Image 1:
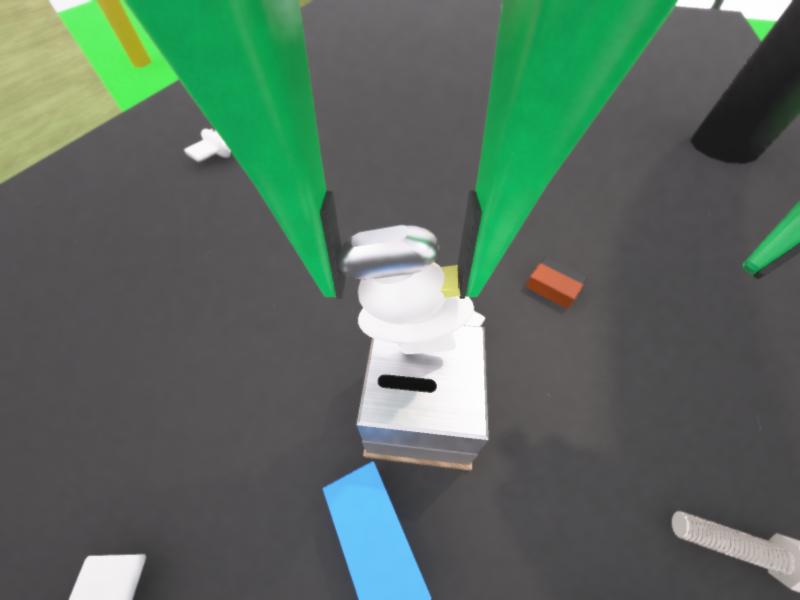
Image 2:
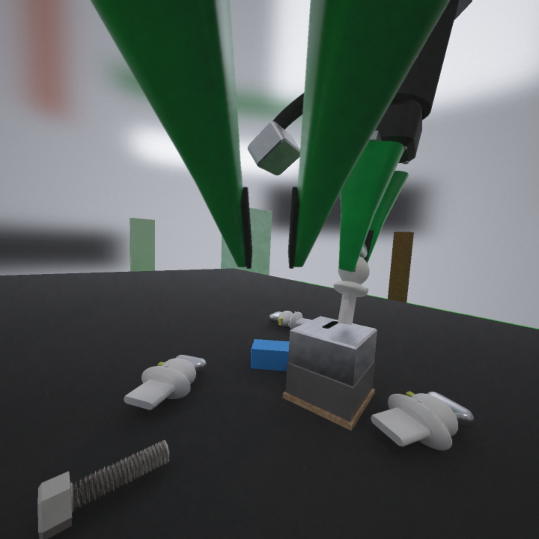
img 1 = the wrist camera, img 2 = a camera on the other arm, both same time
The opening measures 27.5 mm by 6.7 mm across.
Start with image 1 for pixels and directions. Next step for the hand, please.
Swing the held fitting's top 15° right, pivoting on its tip. Twist it 3° clockwise, as seen from its top. Move the held fitting 9 mm left and 16 mm toward the camera. Then slide it straight in.
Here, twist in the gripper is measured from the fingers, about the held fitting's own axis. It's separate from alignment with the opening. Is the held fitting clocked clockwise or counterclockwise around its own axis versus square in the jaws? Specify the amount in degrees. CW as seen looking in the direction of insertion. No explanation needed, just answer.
4° clockwise
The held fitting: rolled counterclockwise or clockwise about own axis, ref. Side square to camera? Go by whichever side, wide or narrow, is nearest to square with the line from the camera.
Clockwise
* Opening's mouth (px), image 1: (407, 383)
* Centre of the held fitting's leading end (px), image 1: (428, 347)
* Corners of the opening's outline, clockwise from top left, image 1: (378, 373), (437, 379), (436, 393), (376, 387)
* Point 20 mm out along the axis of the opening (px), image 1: (407, 364)
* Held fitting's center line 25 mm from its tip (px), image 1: (416, 319)
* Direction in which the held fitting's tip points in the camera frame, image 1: [0.27, 0.57, 0.77]
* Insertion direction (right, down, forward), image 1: [0.01, 0.58, 0.81]
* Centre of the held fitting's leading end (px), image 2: (345, 323)
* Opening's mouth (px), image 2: (330, 324)
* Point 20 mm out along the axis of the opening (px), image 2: (332, 302)
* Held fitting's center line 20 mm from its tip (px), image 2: (349, 300)
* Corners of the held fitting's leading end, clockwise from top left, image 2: (337, 322), (346, 323), (352, 324), (344, 324)
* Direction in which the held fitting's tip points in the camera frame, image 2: [-0.19, 0.97, -0.12]
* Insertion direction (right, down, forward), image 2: [-0.05, 0.99, 0.10]
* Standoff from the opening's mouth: 6 mm
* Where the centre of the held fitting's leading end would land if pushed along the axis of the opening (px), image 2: (344, 331)
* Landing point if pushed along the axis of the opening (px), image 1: (427, 353)
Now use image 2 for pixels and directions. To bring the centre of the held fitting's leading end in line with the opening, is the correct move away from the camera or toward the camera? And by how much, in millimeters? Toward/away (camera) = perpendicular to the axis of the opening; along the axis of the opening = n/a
14 mm away
